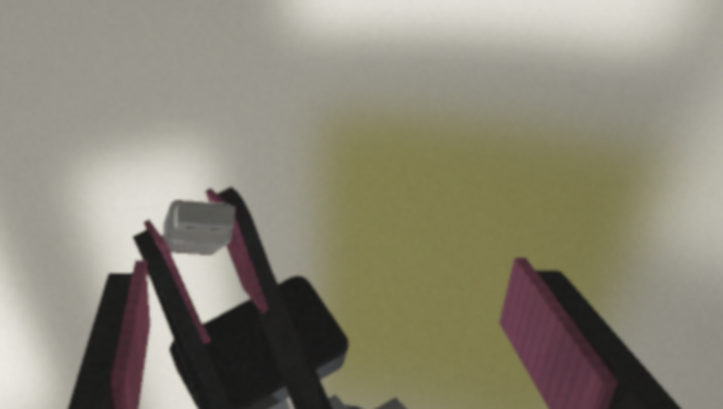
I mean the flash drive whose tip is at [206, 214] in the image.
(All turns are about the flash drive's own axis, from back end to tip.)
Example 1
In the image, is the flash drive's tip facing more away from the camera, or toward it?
toward
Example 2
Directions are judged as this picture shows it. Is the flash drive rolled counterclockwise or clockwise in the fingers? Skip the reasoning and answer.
clockwise
